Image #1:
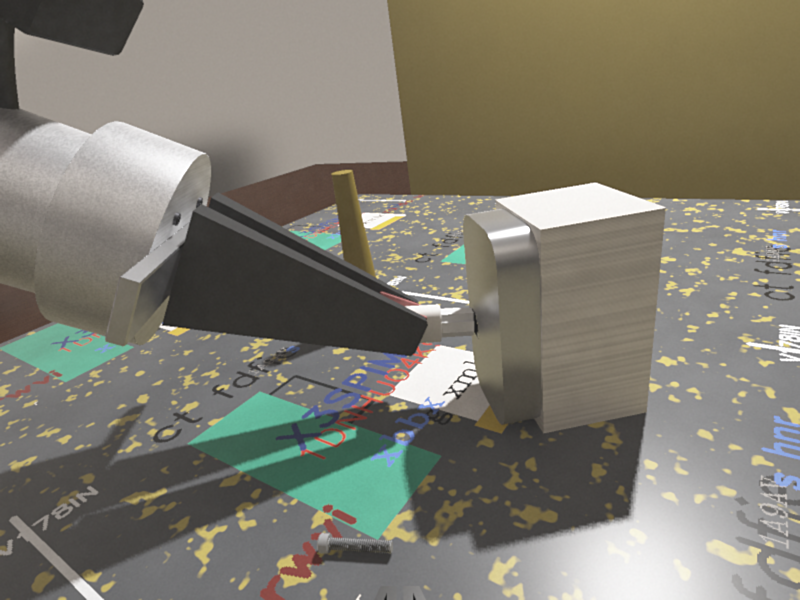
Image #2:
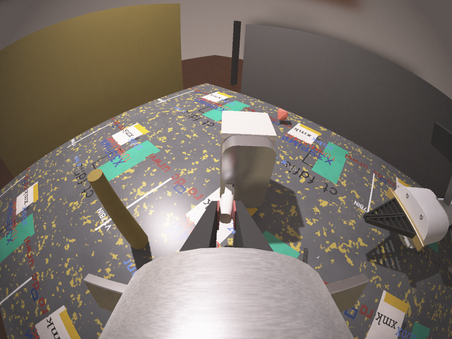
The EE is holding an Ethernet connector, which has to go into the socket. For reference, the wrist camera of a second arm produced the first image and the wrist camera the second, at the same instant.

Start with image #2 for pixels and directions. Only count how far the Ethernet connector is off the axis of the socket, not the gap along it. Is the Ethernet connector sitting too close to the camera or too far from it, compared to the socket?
Too close
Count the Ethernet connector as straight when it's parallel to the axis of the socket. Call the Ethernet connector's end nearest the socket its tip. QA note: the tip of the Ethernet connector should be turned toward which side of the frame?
Left
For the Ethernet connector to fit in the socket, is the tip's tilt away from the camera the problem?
Yes
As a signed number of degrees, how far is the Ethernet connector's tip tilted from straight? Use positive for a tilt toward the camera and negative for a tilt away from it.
-5°
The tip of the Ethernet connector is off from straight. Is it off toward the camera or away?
away
